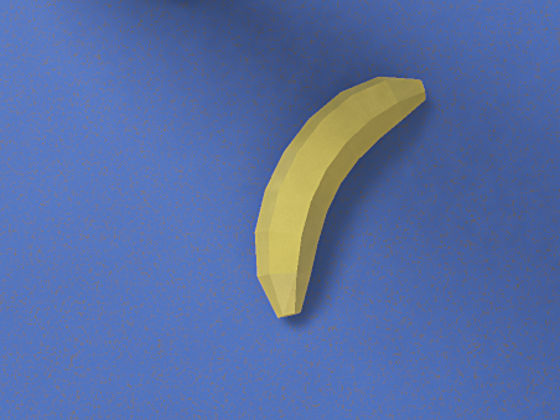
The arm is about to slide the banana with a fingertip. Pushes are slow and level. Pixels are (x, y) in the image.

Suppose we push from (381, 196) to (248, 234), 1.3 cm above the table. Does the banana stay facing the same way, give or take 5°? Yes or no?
No
